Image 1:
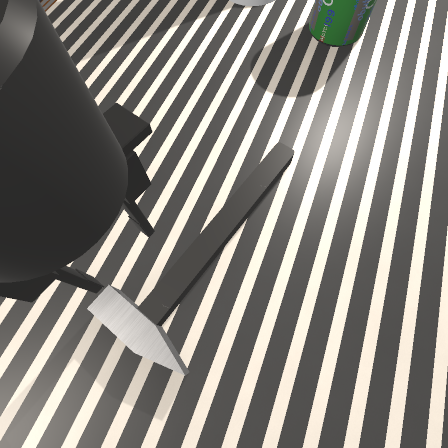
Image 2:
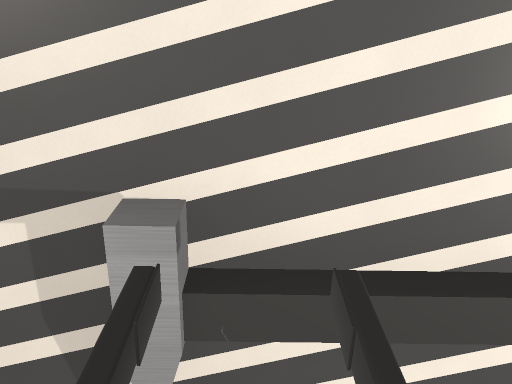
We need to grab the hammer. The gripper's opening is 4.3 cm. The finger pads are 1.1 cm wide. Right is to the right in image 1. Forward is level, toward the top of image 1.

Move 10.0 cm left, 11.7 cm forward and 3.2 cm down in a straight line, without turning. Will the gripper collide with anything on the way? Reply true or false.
false
